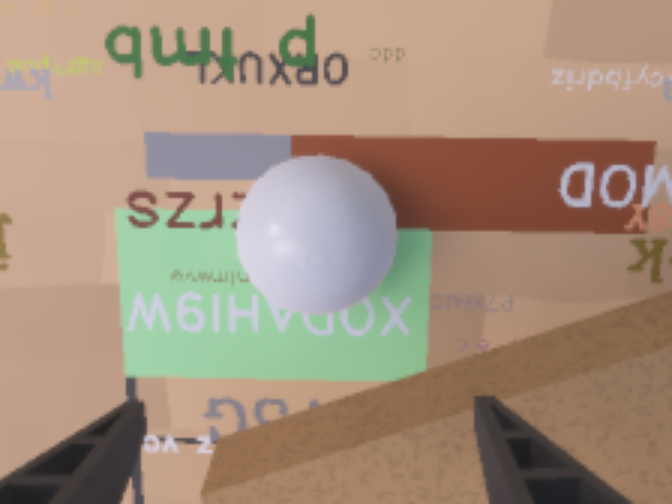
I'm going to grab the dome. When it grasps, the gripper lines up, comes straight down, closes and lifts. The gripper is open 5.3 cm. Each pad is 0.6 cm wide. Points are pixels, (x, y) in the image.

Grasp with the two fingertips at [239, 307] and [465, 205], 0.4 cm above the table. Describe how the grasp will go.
It's held firmly, and lifts cleanly.
